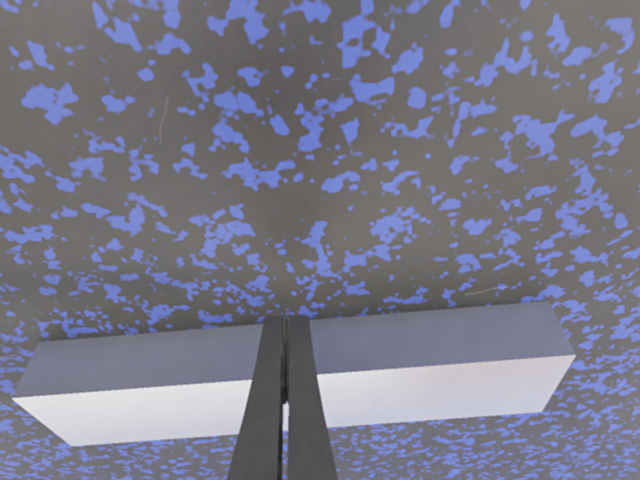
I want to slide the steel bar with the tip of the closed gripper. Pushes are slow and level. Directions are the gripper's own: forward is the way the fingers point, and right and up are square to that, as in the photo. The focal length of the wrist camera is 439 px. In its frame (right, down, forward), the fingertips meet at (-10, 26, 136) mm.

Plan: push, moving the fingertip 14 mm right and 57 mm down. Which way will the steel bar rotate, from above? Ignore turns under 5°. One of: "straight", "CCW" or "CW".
CW
